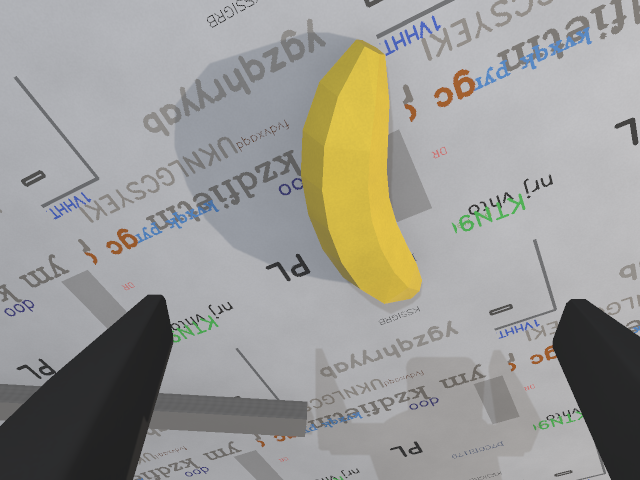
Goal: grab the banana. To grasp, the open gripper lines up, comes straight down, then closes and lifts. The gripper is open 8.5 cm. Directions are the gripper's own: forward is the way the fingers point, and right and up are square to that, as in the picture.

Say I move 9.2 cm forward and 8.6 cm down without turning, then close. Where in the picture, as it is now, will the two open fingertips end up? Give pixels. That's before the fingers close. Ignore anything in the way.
(250, 321) and (430, 323)

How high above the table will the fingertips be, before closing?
1.5 cm

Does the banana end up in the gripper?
No.

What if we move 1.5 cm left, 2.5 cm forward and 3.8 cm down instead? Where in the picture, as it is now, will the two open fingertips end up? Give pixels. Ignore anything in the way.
(162, 355) and (442, 358)

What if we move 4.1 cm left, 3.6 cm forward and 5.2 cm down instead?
(100, 358) and (351, 360)

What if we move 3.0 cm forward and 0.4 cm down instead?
(199, 255) and (508, 258)

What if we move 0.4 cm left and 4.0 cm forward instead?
(192, 221) and (488, 224)

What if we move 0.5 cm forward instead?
(175, 302) and (550, 306)

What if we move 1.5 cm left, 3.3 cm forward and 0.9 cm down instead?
(150, 261) and (449, 264)

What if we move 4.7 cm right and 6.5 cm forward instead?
(365, 185) and (623, 188)
